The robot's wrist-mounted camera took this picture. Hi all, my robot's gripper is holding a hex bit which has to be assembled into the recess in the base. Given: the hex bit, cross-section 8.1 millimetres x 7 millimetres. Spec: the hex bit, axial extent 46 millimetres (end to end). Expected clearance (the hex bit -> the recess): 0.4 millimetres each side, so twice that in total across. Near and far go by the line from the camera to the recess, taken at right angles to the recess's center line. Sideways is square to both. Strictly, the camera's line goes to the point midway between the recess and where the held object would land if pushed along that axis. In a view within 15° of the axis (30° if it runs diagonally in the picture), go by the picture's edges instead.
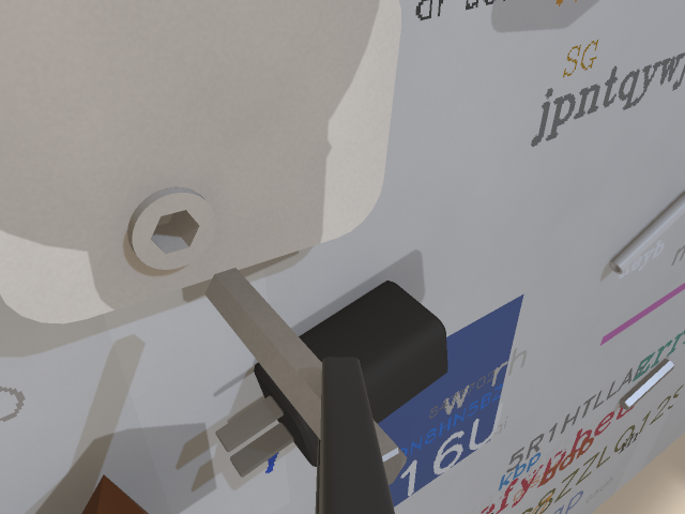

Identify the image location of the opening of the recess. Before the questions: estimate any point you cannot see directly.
(175,232)
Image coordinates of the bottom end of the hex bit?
(224,285)
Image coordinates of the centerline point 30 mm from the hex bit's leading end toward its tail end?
(317,395)
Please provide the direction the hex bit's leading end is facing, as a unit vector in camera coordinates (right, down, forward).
[-0.57, -0.49, 0.65]
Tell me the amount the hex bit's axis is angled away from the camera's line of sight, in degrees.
43°
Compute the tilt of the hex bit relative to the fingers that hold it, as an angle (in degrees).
33°
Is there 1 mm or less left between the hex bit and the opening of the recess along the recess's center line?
No
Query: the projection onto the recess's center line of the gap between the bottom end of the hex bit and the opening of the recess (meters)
0.0089 m
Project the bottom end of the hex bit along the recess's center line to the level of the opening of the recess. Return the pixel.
(203,260)
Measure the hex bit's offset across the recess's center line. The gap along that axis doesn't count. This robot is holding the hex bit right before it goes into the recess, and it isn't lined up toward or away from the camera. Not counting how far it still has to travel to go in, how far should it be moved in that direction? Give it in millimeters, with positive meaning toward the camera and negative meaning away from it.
+8.9 mm
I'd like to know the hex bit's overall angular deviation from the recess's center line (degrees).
0°
